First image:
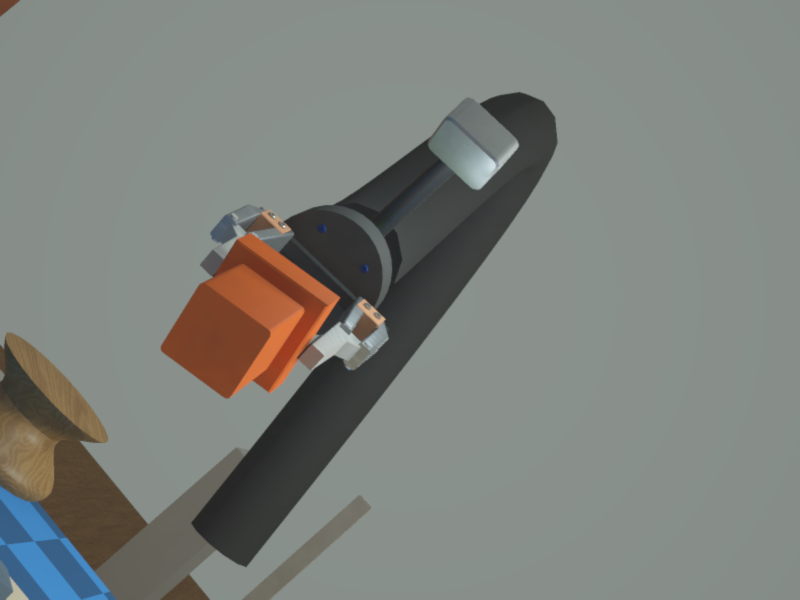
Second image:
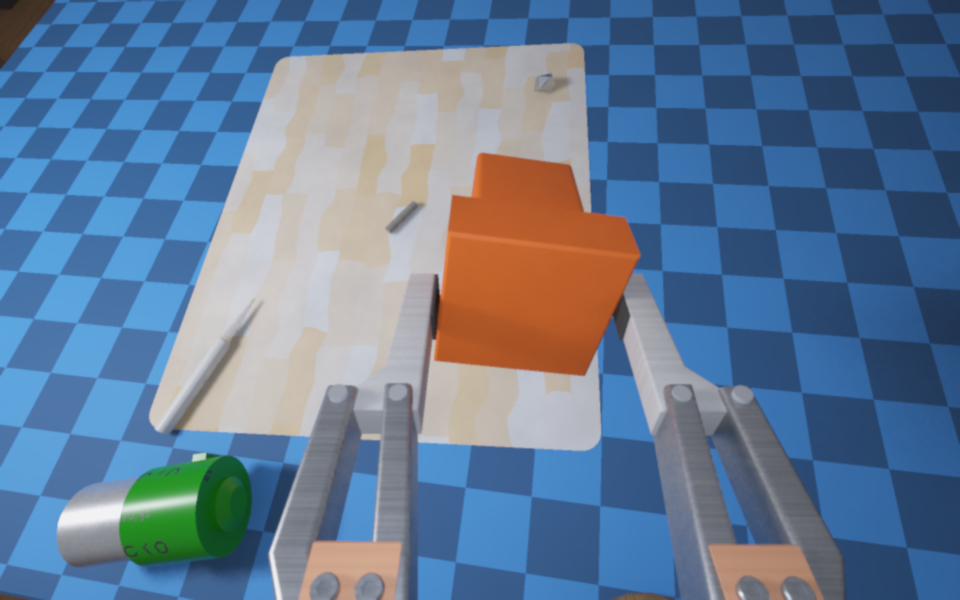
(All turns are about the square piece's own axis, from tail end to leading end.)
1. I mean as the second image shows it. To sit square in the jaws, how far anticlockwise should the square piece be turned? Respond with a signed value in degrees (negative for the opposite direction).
8
